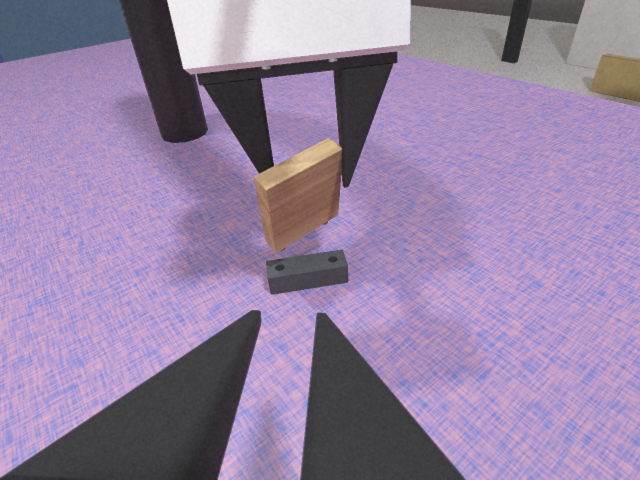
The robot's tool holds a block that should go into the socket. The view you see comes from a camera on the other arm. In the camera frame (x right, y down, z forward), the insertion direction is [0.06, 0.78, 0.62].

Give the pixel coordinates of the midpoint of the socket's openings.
[306, 263]

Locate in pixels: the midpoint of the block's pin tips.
[303, 234]

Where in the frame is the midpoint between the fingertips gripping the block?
[311, 191]

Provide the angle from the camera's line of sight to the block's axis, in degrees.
36°

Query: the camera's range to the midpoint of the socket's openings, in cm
28.3 cm

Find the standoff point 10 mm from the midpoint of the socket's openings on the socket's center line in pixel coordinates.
[305, 252]

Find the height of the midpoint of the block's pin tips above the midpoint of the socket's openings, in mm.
14.3 mm

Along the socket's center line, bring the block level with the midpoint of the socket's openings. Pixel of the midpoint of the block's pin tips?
[304, 249]

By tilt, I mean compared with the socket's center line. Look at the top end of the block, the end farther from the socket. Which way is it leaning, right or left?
Right

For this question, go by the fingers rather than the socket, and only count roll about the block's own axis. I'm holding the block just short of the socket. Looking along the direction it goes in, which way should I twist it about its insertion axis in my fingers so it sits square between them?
Clockwise

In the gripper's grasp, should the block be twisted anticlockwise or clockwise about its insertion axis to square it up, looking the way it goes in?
Clockwise

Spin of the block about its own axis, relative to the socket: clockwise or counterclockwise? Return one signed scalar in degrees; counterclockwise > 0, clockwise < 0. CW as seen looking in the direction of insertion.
+28

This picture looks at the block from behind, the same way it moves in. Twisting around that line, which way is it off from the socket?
Counterclockwise.

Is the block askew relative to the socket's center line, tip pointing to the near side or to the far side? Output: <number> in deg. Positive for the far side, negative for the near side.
+17

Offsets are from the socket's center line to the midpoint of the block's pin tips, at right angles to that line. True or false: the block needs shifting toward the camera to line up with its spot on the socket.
True

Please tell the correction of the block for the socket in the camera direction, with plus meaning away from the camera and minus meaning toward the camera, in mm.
-15.2 mm
